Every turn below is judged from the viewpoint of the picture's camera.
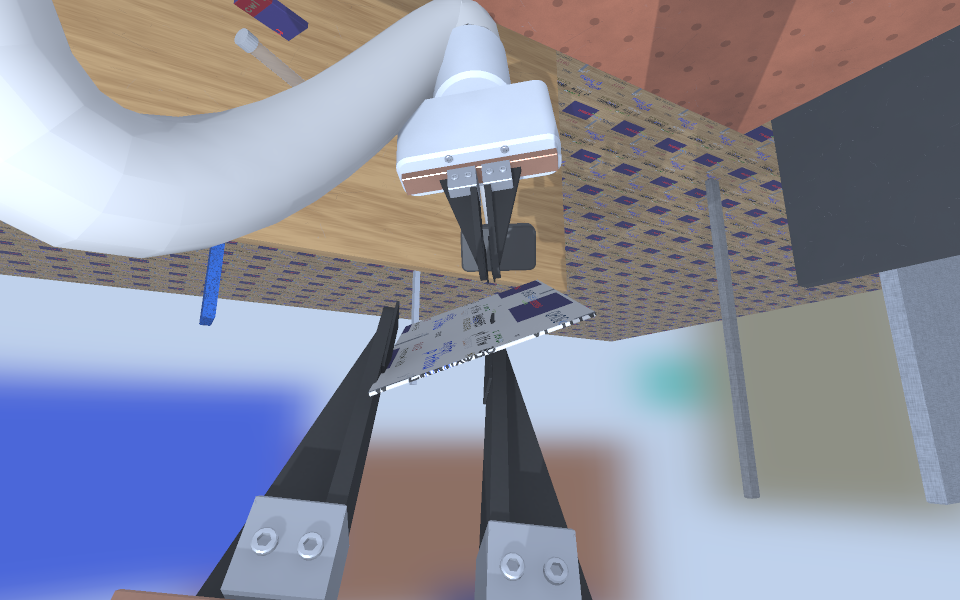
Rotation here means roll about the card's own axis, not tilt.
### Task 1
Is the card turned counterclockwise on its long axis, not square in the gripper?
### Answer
yes
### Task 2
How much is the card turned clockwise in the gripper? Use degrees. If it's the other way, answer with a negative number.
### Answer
-27
